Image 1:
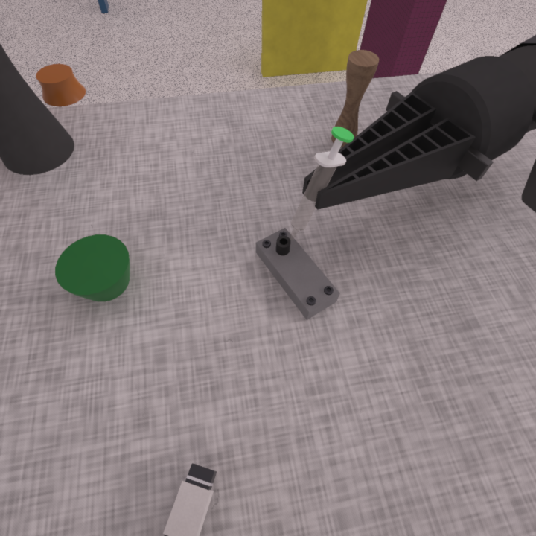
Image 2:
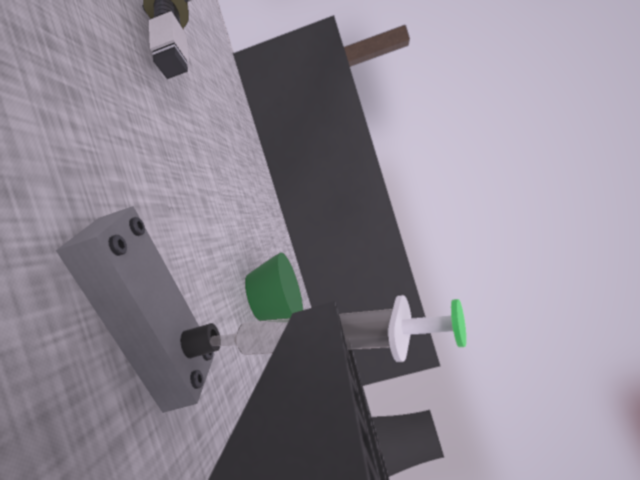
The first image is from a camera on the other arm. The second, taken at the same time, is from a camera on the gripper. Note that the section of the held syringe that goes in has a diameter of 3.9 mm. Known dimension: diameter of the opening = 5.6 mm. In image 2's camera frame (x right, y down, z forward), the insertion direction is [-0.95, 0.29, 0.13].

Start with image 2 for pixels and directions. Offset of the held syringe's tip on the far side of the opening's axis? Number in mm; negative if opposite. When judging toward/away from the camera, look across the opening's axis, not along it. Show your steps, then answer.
Image 2: tip at [213, 341], opening at [214, 336]
Image 1: tip at [291, 238], opening at [283, 241]
Let g be the gap along the axis, d the offset away from image 2's camera, and s the offset downward in image 2
s ≈ 1.3 mm
In image 2 it looks -0.7 mm out along the axis: 0.91 g + 0.41 d = -0.7
In image 1 it looks 5.1 mm across the axis (right is positive): -0.99 d - 0.13 s = 5.1
Solving: g = 1.6 mm, d = -5.3 mm
So: -5.3
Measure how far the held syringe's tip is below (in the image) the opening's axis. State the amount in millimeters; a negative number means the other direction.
1.3
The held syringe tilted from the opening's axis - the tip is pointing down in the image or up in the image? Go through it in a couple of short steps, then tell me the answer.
Tip at [213, 341]
50 mm back along its center line: [355, 330]
If it were straight, that would be at [360, 299]
The difference has a component of 26.9 px down in the image
At about 3.45 px/mm, that's 26.9 / 3.45 = 7.8 mm
Its back end leans asin(7.8 / 50) = 9° that way, so its tip points up in the image
So: Up
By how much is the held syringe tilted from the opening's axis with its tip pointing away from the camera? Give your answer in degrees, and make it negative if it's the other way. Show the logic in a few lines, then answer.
If it were straight, the held syringe would be seen about 65° from end-on
It's seen about 50° from end-on
Its back end leans 65 - 50 = 15° toward the camera, so its tip points away from the camera
So: 15
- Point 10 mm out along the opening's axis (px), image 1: [284, 232]
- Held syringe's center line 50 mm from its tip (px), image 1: [321, 178]
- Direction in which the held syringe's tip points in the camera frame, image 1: [-0.29, 0.63, 0.72]
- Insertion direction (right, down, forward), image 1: [-0.02, 0.52, 0.85]
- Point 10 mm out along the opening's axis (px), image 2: [241, 329]
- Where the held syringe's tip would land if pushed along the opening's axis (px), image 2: [208, 342]
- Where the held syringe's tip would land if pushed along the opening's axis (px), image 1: [291, 239]
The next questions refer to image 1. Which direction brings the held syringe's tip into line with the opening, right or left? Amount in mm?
Left, 5.1 mm
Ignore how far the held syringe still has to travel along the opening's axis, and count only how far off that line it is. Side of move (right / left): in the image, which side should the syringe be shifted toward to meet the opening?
Left
